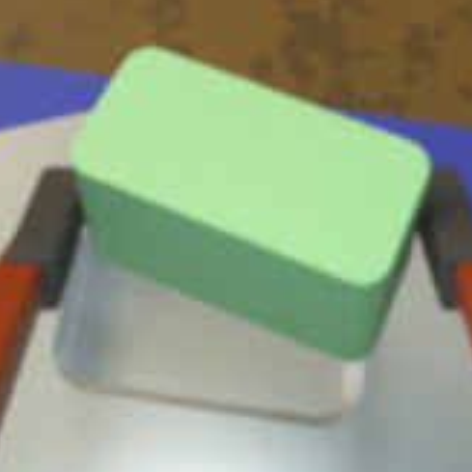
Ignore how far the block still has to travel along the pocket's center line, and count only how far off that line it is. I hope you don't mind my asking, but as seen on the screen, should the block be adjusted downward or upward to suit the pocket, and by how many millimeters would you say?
Downward, 4.1 mm

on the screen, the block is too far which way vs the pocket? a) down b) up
b

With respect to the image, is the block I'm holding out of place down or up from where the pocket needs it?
up

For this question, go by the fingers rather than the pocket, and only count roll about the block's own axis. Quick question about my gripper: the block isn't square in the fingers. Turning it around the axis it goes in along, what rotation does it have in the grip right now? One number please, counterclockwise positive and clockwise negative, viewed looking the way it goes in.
-24°

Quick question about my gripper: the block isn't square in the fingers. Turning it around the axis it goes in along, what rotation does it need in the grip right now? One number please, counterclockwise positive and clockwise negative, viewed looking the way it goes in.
24°

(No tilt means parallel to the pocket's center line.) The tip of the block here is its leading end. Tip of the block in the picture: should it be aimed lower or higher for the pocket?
higher

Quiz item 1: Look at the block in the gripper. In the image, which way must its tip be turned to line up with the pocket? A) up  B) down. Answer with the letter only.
A

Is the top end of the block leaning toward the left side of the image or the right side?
Left side

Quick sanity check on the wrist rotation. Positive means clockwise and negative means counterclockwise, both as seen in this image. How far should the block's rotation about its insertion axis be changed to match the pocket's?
-16°

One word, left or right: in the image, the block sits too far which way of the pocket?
right

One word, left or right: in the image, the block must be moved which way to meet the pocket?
left

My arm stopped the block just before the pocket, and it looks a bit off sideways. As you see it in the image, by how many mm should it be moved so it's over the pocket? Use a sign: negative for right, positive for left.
+4.8 mm
